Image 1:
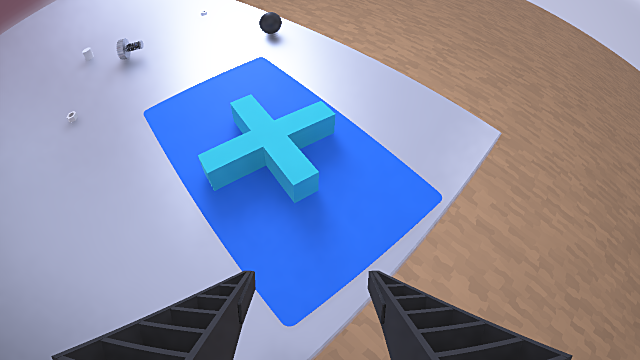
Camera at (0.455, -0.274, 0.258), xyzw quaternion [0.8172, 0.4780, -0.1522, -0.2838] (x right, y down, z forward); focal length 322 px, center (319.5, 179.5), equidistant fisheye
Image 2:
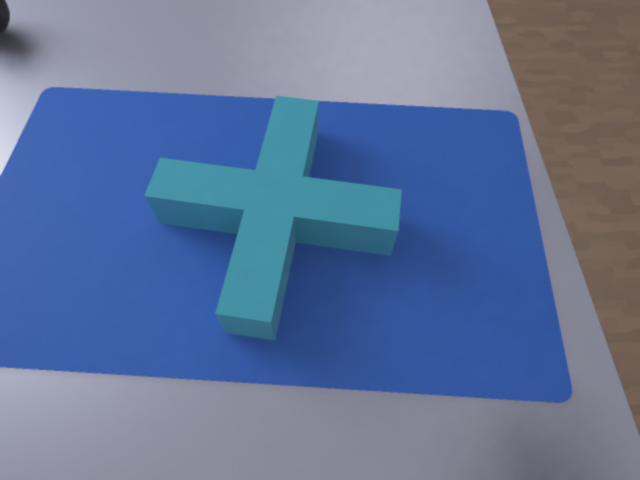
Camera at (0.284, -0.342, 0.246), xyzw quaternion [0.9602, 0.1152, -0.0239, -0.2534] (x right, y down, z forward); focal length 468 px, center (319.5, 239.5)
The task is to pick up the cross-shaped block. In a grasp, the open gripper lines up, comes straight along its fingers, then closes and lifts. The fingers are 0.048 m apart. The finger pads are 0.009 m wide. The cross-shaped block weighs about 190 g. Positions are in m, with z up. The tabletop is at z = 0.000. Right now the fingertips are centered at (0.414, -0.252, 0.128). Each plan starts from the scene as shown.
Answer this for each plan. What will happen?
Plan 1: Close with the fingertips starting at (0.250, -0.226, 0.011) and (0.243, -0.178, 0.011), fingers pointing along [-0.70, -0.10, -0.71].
It's held firmly, and lifts cleanly.
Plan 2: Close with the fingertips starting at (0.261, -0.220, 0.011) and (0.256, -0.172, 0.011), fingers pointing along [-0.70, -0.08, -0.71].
It's held firmly, and lifts cleanly.
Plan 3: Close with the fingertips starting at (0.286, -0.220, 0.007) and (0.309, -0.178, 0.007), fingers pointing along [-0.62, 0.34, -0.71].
It slips out as the fingers close.
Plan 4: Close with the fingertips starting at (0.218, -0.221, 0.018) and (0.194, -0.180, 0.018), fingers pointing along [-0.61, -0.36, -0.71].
A finger hits the cross-shaped block on the way in.
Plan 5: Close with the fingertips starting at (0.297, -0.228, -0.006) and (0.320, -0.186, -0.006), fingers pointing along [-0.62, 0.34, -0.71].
A finger hits the table on the way in.
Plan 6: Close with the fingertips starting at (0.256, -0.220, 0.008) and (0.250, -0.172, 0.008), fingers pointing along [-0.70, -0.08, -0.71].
It's held firmly, and lifts cleanly.
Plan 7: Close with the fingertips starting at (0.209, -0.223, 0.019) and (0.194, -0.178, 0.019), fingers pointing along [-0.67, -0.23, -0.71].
A finger hits the cross-shaped block on the way in.
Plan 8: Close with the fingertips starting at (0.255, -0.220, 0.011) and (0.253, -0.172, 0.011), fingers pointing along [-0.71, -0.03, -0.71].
It's held firmly, and lifts cleanly.
